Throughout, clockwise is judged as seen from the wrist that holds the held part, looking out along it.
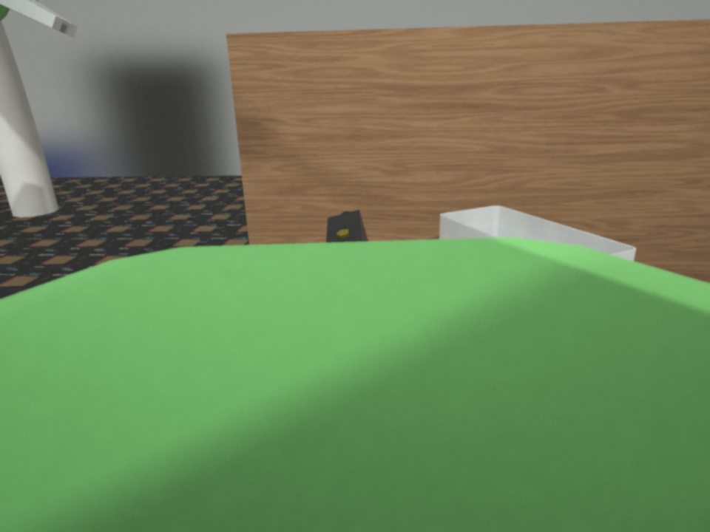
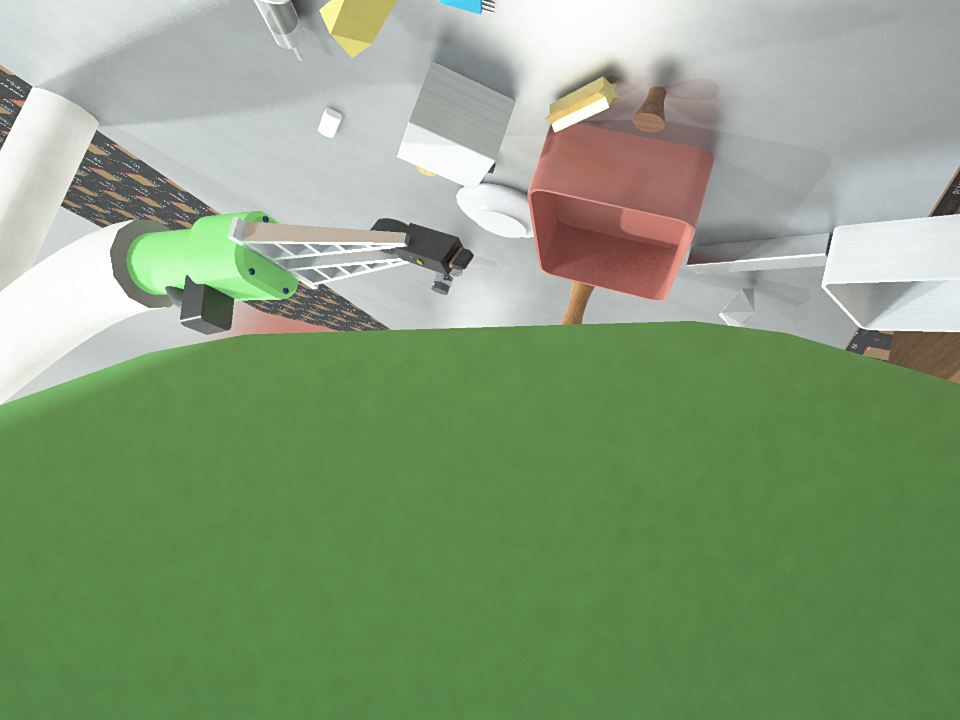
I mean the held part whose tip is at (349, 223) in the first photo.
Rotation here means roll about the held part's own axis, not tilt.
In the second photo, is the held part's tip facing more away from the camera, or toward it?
Toward
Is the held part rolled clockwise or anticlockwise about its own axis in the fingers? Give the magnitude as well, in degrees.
Anticlockwise, 14 deg
